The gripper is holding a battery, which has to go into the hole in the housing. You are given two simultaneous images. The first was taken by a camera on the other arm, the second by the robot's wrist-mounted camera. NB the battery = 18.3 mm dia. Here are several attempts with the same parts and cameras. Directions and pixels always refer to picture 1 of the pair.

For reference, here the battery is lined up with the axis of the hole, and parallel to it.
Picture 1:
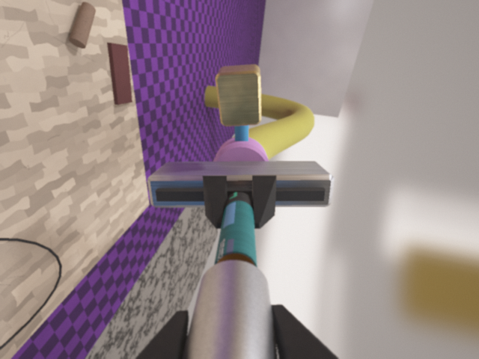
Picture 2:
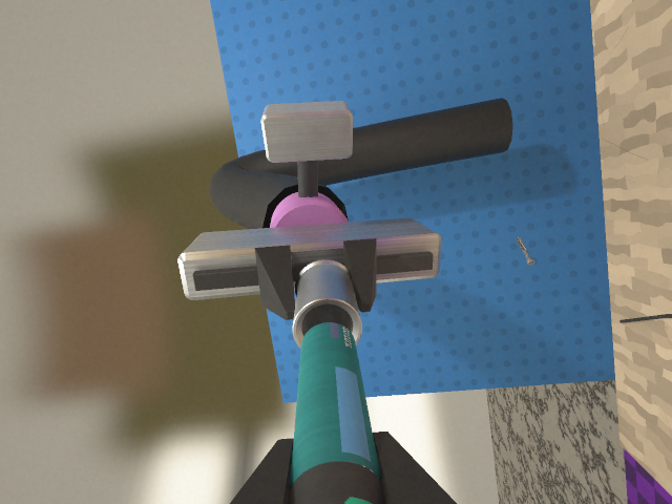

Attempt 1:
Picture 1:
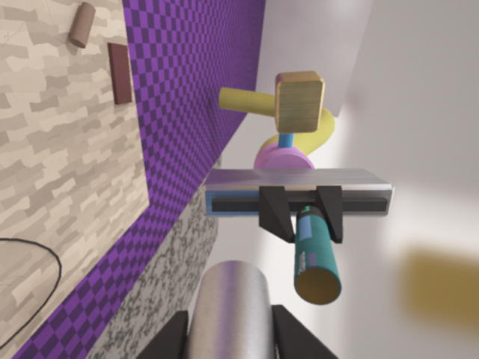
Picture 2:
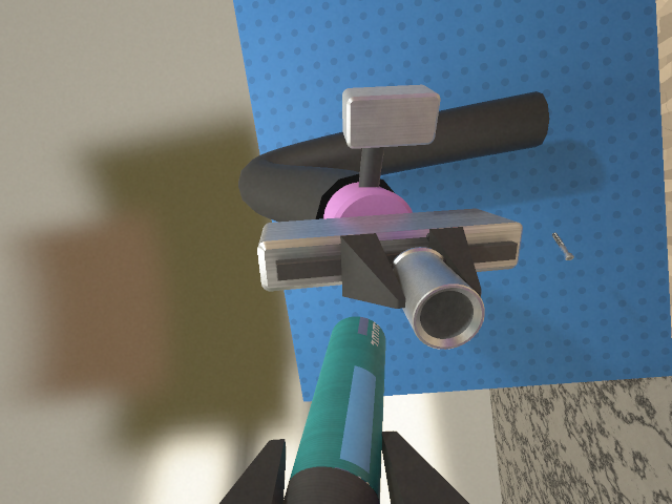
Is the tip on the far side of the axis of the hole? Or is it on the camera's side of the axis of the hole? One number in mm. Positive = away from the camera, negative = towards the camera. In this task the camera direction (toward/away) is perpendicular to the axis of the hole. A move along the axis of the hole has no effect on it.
8.5

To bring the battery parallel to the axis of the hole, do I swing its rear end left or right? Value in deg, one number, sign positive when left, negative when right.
12

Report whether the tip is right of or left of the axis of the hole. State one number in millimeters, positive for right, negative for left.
31.3

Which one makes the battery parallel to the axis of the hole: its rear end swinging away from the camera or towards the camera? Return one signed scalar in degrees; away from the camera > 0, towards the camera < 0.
-6

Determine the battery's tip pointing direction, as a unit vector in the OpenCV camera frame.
[-0.24, 0.25, -0.94]

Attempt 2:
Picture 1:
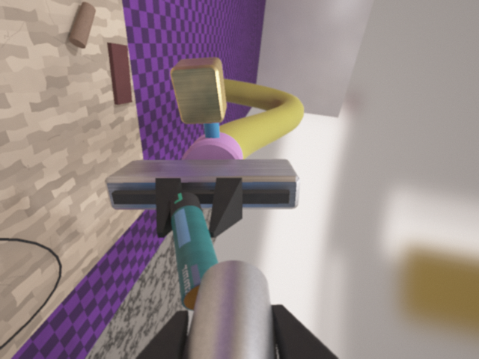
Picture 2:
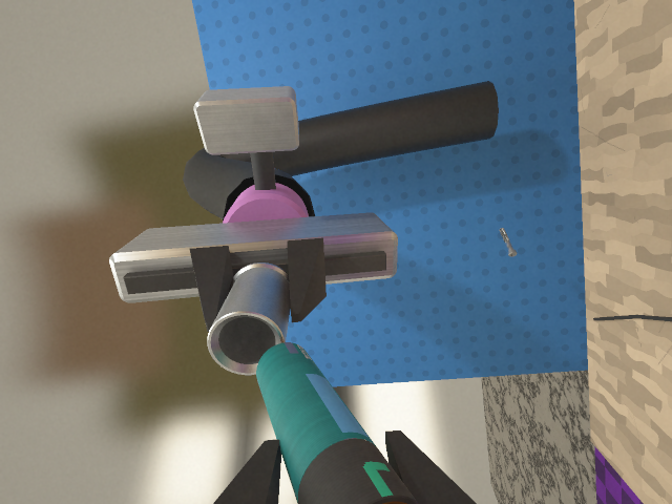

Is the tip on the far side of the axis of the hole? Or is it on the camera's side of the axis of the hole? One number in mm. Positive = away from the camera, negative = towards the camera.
9.4

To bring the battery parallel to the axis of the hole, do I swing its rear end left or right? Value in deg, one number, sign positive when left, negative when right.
-21

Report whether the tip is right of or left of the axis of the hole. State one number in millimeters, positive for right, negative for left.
-10.9

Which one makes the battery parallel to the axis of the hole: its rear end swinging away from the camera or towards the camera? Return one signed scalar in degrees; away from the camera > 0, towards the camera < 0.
9

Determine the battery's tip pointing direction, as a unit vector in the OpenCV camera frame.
[0.31, 0.48, -0.82]

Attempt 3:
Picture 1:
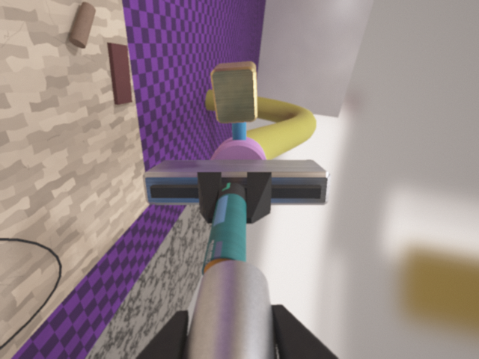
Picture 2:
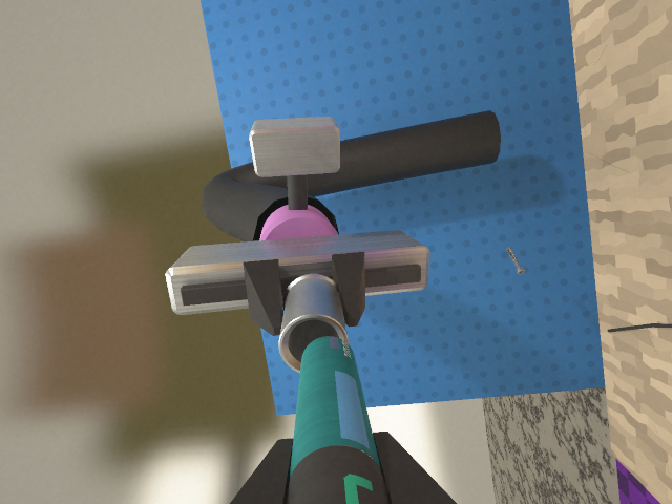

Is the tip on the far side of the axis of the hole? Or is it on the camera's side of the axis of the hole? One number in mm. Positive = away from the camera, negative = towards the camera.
1.2

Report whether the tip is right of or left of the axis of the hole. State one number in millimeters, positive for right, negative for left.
-4.7

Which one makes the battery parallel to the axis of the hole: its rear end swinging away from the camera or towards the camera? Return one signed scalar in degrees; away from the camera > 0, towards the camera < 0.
7

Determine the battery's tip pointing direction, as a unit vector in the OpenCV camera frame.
[-0.03, 0.44, -0.90]
